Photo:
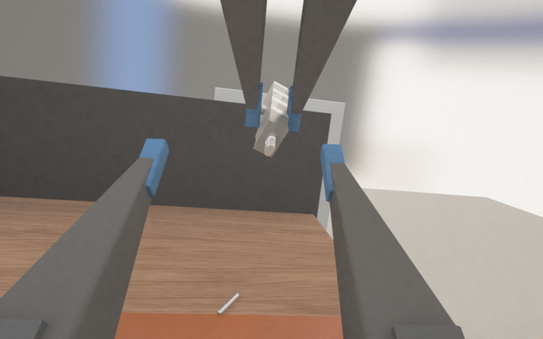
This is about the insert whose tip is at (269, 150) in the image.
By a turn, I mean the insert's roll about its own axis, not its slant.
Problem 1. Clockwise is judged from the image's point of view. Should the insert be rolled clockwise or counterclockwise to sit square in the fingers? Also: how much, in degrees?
22.3° counterclockwise
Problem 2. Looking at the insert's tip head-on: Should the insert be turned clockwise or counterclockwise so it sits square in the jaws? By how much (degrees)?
22.3° counterclockwise
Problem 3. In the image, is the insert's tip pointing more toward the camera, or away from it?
toward
